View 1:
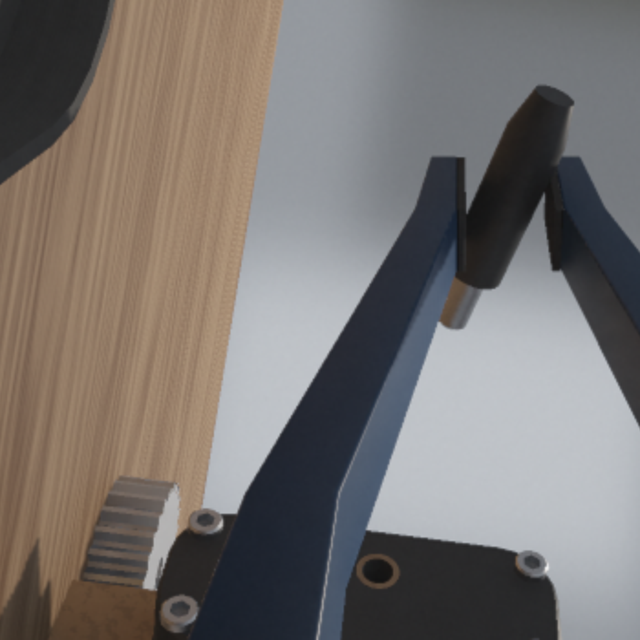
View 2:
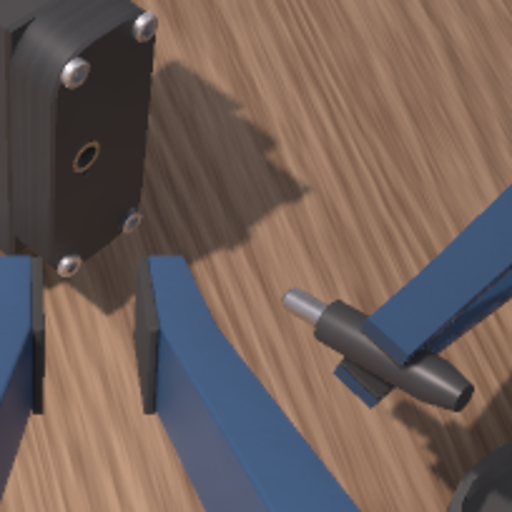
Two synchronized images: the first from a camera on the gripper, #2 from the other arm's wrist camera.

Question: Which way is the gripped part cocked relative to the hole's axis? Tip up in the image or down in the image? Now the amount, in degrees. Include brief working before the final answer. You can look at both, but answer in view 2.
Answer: Tip at (288, 296)
30 mm back along its center line: (404, 364)
If it were straight, that would be at (400, 382)
The difference has a component of 16.8 px up in the image
At about 5.02 px/mm, that's 16.8 / 5.02 = 3.3 mm
Its tail end leans asin(3.3 / 30) = 6° that way, so its tip points down in the image
Answer: 6° down
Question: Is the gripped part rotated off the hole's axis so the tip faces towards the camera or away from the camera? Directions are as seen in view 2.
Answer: Away
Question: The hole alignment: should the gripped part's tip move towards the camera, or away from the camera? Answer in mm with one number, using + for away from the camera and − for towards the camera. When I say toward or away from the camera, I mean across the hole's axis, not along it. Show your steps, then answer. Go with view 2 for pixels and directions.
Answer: View 2: tip at (288, 296), hole at (86, 156)
View 1: tip at (449, 322), hole at (377, 571)
Let g be the gap along the axis, d the offset away from view 2's camera, and s the offset downward in view 2
s ≈ -2.4 mm
In view 2 it looks 51.8 mm out along the axis: 0.88 g + 0.48 d = 51.8
In view 1 it looks 40.5 mm out along the axis: 0.67 g - 0.47 d + 0.58 s = 40.5
Solving: g = 60.5 mm, d = -2.9 mm
Answer: 2.9
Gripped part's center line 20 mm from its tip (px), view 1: (494, 226)
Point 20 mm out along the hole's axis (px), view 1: (392, 495)
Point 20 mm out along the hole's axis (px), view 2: (148, 204)
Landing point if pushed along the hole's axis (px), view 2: (87, 144)
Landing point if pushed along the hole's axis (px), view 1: (397, 574)
